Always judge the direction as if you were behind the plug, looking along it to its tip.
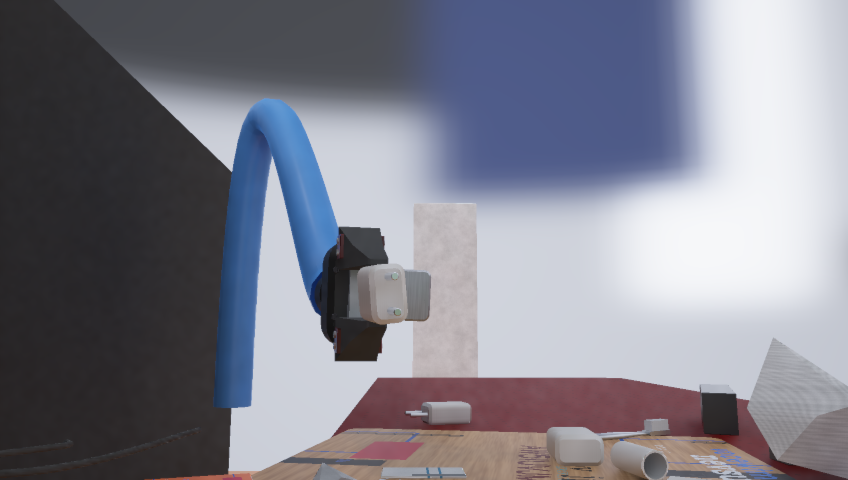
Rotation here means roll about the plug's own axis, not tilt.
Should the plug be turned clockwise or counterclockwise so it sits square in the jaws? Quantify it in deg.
6 deg counterclockwise
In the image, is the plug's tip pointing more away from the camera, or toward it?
toward
